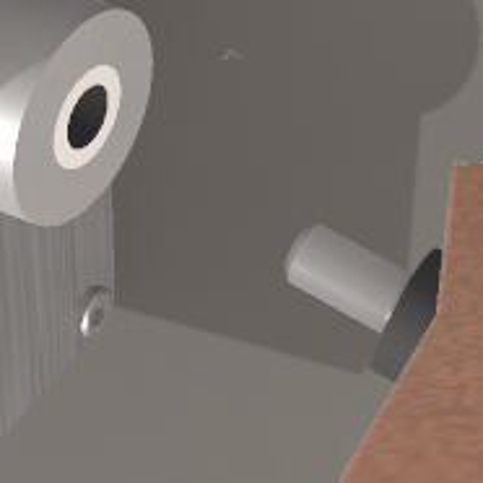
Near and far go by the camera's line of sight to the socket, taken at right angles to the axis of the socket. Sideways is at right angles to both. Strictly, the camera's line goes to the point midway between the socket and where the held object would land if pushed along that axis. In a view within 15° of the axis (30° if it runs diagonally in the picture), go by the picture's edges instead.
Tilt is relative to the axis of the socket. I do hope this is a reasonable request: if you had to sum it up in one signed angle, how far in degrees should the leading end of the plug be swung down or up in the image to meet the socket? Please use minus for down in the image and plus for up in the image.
-9°
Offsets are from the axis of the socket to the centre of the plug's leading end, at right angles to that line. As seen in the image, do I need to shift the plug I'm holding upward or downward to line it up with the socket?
upward
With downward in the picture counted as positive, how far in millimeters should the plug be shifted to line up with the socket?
-4.7 mm
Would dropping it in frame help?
No
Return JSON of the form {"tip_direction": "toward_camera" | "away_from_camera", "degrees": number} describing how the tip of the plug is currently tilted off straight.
{"tip_direction": "toward_camera", "degrees": 6}
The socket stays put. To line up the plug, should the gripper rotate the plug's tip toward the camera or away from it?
Rotate the tip 6° away from the camera.
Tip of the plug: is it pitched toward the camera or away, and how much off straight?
Toward, 6°
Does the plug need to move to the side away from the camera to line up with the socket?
No
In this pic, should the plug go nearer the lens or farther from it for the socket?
Nearer
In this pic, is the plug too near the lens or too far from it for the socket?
Too far
